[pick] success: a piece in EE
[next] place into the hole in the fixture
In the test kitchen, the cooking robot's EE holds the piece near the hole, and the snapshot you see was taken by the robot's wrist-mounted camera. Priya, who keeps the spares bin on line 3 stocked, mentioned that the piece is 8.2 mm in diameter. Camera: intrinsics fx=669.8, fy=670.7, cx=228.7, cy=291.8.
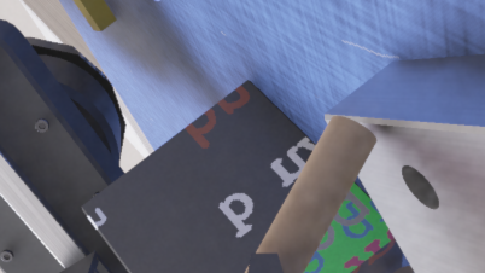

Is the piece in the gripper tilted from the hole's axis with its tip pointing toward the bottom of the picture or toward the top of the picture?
Up
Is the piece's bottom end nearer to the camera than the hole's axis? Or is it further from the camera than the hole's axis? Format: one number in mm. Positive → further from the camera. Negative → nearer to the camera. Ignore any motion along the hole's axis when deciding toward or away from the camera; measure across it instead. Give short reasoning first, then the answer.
Tip at (353, 130), hole at (420, 187)
Gap along the axis ≈ 3.3 mm
Pushed straight in, it lands at (369, 117)
Its miss has a component of 3.2 px nearer to the camera
Scale that way ≈ 2.32 px/mm
Offset = 3.2 / 2.32 = 1.4 mm
So: -1.4
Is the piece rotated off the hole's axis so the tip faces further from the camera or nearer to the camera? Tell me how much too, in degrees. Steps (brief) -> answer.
If it were straight, the piece would be seen about 70° from end-on
It's seen about 72° from end-on
Its tail end leans 72 - 70 = 2° further from the camera, so its tip points nearer to the camera
So: 2 degrees nearer
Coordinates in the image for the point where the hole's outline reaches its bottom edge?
(436, 209)
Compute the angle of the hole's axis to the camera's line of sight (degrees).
69
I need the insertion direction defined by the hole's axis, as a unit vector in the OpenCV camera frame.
[0.79, -0.61, 0.05]
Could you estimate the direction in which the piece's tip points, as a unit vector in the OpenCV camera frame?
[0.49, -0.87, 0.02]
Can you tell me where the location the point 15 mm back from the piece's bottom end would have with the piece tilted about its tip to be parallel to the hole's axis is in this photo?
(280, 186)
